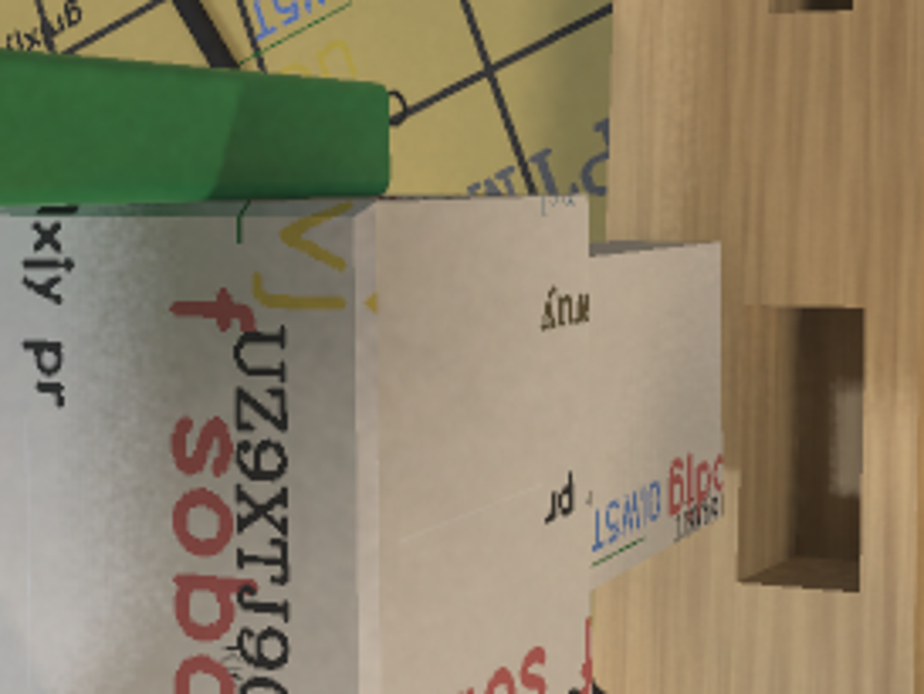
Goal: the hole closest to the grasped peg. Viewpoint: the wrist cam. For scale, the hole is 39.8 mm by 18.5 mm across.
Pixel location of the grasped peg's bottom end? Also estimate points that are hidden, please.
(670, 376)
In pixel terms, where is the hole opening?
(800, 446)
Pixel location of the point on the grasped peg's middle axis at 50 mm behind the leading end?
(479, 435)
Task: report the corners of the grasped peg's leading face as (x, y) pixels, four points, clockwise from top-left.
(624, 249), (715, 250), (717, 505), (626, 499)
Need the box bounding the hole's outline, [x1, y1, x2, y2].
[736, 304, 865, 592]
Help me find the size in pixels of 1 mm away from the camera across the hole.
6.6
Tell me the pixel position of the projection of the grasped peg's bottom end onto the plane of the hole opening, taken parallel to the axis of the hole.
(704, 372)
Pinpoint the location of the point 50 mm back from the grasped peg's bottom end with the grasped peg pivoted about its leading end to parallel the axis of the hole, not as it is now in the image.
(480, 393)
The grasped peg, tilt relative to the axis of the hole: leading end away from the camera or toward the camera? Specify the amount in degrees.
toward, 1.0 degrees
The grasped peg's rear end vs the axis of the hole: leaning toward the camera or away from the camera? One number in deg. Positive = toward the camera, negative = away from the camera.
-1.0
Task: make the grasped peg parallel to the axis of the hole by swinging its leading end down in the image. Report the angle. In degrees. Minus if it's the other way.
5.0
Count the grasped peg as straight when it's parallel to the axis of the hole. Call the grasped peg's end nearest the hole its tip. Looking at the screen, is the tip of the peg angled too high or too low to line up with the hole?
Too high
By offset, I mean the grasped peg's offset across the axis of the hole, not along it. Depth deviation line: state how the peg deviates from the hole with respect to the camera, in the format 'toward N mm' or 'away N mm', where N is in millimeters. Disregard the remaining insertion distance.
away 13 mm
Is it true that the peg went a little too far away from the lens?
Yes
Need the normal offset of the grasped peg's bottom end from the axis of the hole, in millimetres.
18 mm
